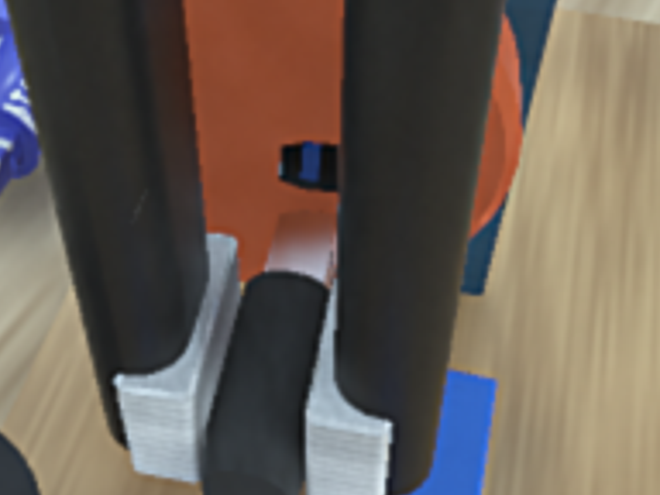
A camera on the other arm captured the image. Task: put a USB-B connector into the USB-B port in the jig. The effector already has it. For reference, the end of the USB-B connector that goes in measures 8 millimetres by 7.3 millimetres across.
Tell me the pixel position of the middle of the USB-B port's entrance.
[310, 166]
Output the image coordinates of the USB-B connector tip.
[309, 230]
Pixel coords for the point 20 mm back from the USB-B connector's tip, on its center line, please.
[278, 362]
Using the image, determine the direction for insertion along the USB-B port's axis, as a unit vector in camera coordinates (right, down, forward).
[0.17, -0.70, 0.69]
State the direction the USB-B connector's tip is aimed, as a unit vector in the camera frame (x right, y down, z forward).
[0.25, -0.73, 0.64]
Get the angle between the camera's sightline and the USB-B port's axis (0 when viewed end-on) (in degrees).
43.7
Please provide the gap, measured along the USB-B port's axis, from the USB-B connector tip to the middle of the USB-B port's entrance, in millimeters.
10.7
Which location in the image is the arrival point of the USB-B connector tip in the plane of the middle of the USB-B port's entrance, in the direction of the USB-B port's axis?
[317, 171]
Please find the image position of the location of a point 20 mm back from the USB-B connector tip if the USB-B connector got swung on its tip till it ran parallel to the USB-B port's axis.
[291, 359]
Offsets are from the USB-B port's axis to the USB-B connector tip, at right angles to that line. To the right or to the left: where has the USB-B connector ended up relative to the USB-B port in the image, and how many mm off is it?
To the right, 1.0 mm
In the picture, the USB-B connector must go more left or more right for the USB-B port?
More left
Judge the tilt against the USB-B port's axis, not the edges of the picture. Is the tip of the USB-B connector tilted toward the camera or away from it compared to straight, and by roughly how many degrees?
Toward the camera, 3.0°
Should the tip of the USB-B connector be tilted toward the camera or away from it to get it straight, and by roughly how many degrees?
Away from the camera, 3.0°
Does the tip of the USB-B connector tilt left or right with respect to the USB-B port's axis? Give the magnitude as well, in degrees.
4.3° right
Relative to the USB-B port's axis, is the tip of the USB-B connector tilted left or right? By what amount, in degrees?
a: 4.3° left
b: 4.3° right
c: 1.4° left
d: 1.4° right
b
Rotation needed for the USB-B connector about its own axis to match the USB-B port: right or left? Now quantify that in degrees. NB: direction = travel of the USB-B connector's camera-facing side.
2.8° right
